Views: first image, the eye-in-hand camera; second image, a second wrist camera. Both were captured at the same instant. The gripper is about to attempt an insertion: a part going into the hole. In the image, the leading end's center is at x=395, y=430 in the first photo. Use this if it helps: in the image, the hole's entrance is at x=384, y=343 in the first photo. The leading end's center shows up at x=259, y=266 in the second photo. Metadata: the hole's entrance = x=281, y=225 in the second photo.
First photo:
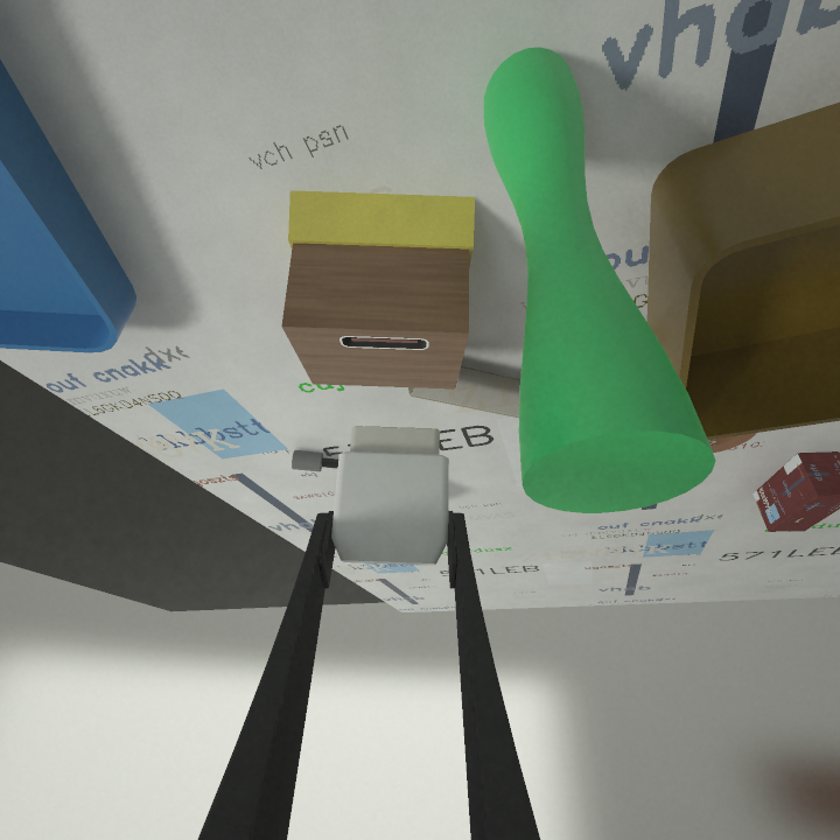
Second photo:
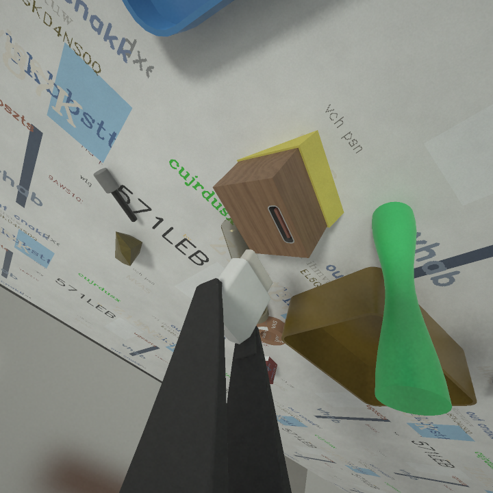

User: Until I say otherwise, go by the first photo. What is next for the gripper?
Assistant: Tilt the part's back end 3° farther from the camera, pivoting on its leading end. Move the part 0.0050 m left. Then guide it straight in.
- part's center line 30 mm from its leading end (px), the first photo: x=390, y=531
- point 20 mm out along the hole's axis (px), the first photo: x=380, y=401
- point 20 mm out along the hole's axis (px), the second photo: x=264, y=249
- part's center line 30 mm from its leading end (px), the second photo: x=231, y=312
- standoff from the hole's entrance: 0.0288 m
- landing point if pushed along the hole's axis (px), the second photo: x=283, y=231
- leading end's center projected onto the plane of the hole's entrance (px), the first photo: x=400, y=344
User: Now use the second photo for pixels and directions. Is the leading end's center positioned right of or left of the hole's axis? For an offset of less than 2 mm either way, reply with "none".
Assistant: right
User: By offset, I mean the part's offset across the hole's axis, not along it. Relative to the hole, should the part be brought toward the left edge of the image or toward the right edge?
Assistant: It should be brought toward the left edge.
